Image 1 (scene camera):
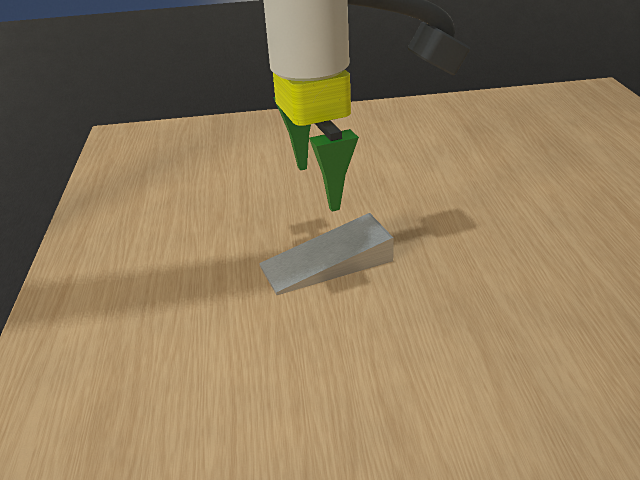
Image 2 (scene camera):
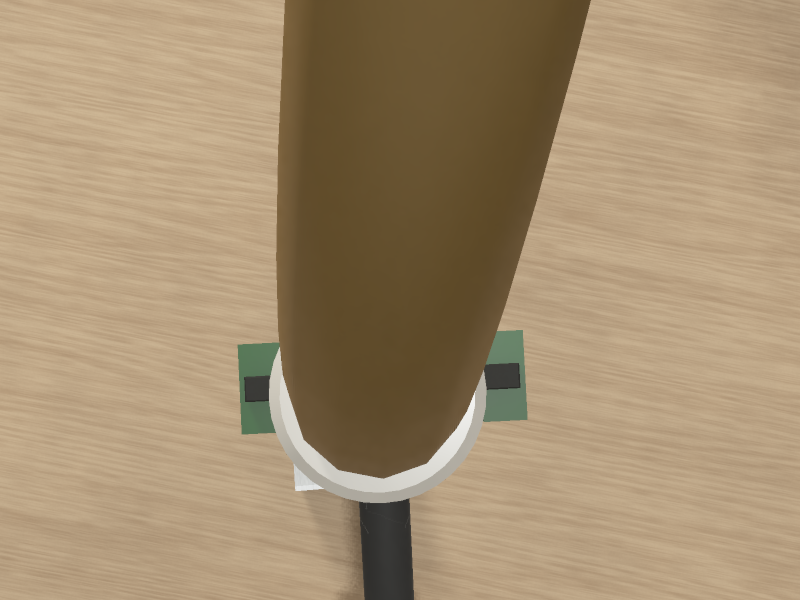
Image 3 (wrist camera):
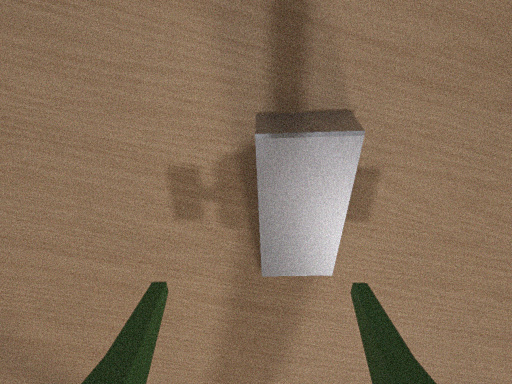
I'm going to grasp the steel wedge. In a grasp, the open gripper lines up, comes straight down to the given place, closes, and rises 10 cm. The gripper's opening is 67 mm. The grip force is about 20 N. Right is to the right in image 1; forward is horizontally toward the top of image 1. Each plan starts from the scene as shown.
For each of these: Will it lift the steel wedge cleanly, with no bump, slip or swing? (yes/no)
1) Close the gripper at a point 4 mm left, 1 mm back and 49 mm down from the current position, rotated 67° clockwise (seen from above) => no
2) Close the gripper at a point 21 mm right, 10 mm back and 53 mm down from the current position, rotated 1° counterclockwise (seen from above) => yes
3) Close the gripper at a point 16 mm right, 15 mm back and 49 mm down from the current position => yes
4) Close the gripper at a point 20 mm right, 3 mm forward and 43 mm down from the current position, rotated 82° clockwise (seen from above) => no
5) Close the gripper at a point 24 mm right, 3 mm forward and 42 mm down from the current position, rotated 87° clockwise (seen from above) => no
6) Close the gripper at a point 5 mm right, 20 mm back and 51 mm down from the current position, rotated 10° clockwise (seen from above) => yes
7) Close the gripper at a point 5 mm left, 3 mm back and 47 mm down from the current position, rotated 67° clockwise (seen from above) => no
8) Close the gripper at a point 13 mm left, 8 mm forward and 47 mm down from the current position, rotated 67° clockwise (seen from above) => no
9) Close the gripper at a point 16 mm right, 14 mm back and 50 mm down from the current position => yes
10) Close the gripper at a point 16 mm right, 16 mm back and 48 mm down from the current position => yes
